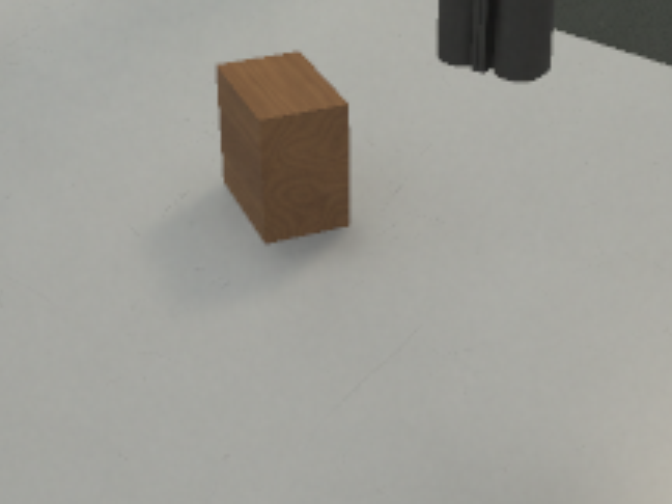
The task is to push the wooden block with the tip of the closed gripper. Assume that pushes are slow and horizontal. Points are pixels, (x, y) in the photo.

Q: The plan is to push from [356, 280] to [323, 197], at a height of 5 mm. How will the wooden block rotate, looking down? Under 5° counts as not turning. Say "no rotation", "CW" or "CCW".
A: CCW

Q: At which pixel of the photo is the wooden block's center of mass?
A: [282, 144]

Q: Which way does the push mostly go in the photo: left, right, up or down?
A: up
